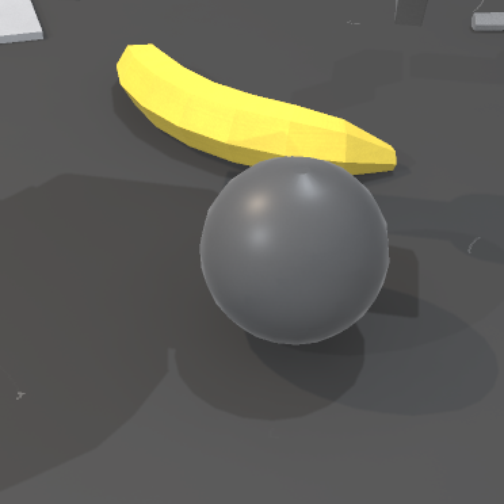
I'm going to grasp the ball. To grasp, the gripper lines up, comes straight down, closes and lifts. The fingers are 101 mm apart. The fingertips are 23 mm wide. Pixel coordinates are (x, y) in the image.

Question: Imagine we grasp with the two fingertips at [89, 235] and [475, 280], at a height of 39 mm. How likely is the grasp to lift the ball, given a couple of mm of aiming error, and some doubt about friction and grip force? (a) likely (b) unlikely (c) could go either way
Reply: b
